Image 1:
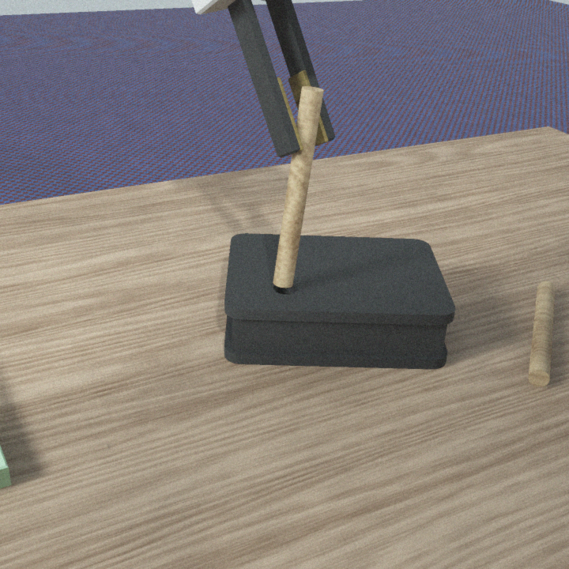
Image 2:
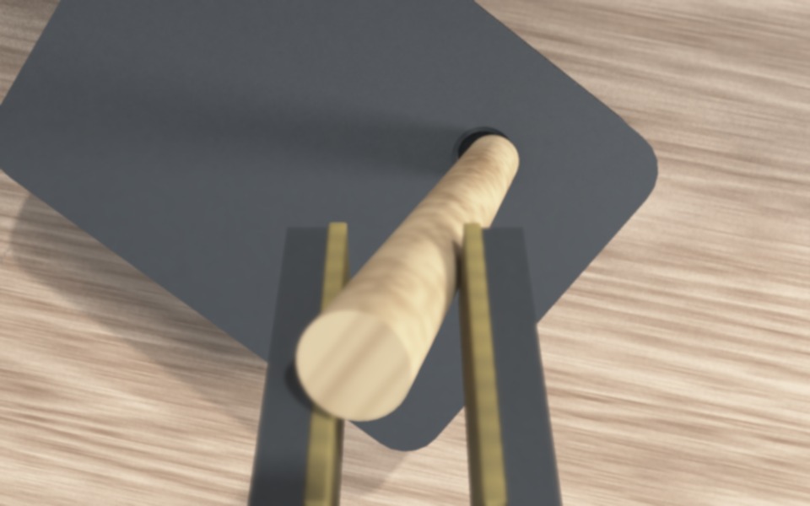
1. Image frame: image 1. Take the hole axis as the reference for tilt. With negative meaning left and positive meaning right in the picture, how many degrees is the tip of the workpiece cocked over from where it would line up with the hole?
-5°
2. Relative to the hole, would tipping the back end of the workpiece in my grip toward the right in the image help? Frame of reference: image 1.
No
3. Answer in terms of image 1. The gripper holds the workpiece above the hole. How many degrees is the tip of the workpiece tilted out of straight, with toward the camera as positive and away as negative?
+4°
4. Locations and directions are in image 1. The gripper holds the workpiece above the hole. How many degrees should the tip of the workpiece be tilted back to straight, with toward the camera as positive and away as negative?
-4°
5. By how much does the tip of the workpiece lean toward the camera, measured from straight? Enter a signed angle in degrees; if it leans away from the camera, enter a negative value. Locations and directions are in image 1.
4°
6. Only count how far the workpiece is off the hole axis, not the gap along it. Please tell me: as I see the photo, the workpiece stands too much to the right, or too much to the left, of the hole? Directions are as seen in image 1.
Too much to the left
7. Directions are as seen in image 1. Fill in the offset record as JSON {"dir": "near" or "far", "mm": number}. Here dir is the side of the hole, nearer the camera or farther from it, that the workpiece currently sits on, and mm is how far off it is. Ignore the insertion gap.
{"dir": "near", "mm": 1}
